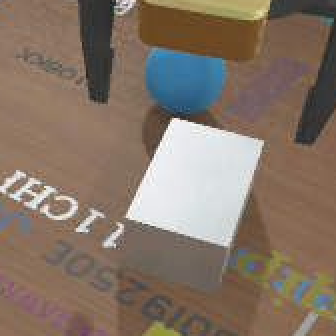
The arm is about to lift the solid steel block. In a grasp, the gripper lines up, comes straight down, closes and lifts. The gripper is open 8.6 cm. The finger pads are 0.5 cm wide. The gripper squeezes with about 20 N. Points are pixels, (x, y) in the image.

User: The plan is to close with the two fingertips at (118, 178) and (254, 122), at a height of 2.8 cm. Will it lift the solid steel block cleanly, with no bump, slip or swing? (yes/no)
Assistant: no
